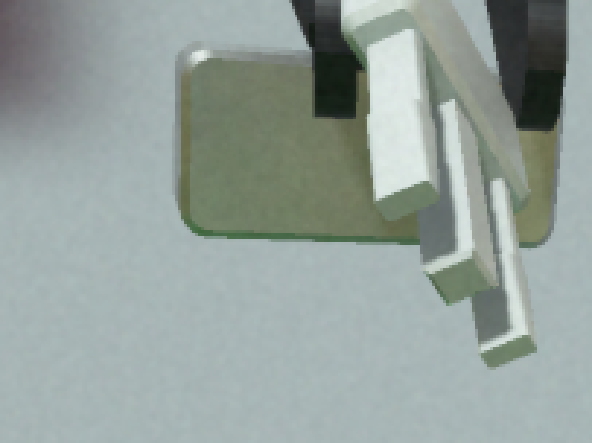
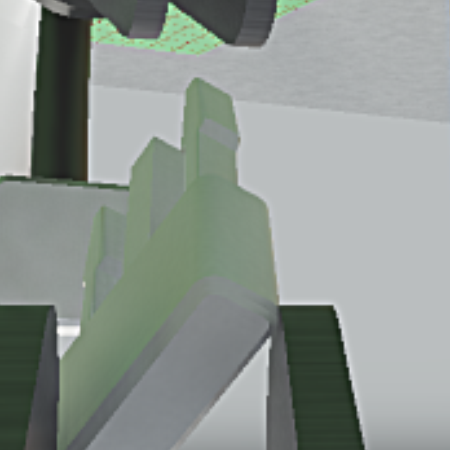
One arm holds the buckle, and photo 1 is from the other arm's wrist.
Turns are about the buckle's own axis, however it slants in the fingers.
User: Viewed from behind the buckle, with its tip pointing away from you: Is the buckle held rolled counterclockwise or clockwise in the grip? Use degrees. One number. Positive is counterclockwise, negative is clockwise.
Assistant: -31
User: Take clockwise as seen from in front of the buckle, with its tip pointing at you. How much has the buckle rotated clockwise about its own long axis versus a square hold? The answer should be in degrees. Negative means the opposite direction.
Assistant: -31
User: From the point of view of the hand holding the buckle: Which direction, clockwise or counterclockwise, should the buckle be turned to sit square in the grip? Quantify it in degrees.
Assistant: Counterclockwise, 31°
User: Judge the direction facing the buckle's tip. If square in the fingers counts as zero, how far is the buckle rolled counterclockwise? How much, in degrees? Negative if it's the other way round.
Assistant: +31
